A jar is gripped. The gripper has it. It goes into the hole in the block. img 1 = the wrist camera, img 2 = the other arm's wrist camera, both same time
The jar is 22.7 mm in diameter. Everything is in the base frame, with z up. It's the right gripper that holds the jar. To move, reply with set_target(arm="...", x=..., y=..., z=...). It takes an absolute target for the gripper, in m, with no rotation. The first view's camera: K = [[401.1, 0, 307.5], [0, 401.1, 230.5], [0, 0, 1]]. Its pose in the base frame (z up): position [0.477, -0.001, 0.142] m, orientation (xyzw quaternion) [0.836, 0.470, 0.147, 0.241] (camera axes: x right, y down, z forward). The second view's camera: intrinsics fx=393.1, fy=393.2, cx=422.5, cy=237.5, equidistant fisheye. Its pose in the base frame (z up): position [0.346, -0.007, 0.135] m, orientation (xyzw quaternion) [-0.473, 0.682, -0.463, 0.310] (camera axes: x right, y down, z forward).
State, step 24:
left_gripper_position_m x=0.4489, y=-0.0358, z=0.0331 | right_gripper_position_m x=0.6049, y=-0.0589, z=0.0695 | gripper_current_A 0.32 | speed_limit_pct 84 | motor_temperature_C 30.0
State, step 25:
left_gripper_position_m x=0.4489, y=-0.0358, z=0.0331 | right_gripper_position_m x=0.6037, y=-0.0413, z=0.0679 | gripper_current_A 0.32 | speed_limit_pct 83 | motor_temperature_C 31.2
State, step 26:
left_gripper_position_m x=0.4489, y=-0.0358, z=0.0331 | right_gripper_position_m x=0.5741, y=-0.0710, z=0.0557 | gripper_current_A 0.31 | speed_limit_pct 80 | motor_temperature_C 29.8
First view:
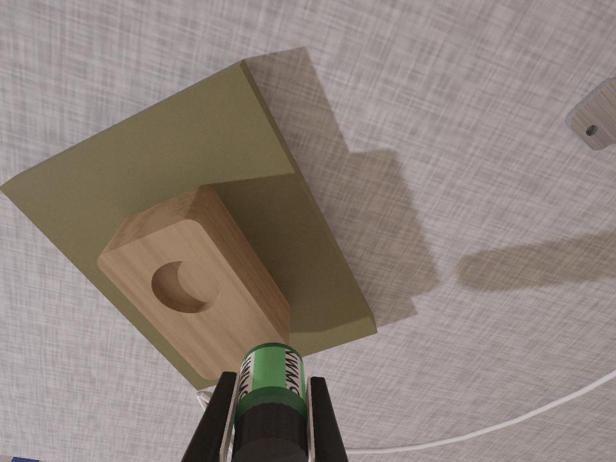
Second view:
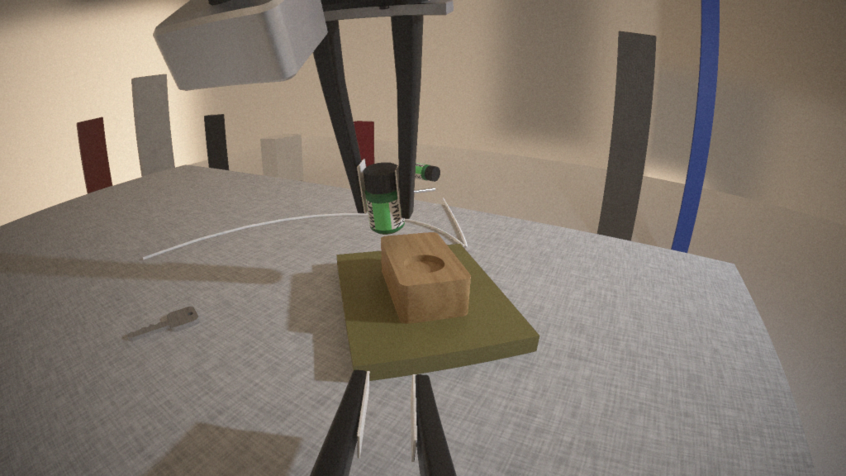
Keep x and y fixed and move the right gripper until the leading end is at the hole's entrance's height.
set_target(arm="right", x=0.5741, y=-0.0710, z=0.0462)

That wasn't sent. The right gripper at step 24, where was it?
x=0.6049, y=-0.0589, z=0.0695

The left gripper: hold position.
set_target(arm="left", x=0.4489, y=-0.0358, z=0.0331)
